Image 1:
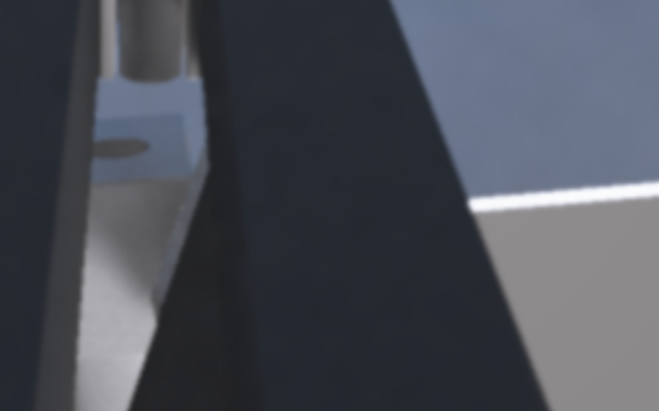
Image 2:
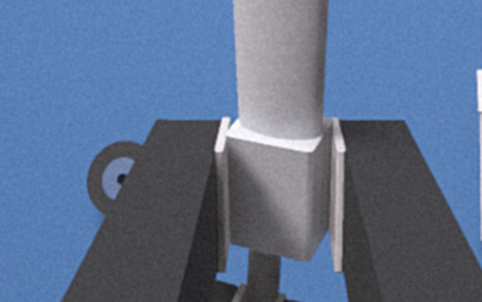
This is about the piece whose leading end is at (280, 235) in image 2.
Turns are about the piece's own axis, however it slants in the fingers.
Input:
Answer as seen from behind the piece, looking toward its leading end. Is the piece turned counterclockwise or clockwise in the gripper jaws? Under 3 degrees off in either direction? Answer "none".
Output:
Clockwise
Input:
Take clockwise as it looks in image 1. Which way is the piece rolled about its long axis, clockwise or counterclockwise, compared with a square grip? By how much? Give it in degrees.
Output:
Counterclockwise, 21 degrees
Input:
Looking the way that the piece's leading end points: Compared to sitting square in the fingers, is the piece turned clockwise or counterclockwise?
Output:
Clockwise
